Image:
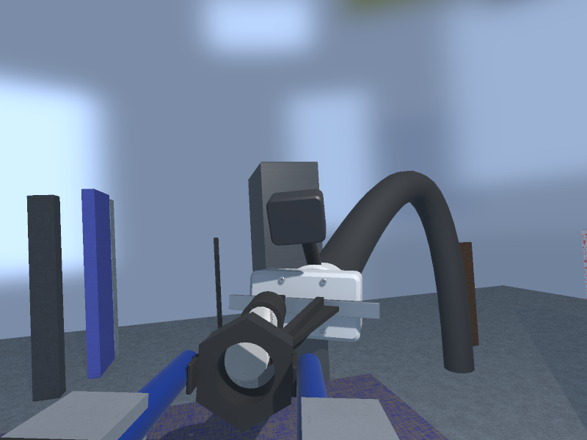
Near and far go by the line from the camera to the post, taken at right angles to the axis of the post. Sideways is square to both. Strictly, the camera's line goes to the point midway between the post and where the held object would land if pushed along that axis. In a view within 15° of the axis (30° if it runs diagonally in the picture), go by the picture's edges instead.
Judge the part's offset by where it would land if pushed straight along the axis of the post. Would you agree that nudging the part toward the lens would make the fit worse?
Yes
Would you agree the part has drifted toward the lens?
Yes
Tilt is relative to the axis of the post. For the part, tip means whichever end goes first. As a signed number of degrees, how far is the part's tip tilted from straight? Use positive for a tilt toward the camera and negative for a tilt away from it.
-2.7°
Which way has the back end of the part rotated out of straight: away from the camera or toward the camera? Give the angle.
Toward the camera, 2.7°
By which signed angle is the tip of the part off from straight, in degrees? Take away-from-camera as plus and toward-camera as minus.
+2.7°
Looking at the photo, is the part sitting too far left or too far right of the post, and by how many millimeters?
Too far right, 2.6 mm
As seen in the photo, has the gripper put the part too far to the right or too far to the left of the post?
It has put it too far to the right.
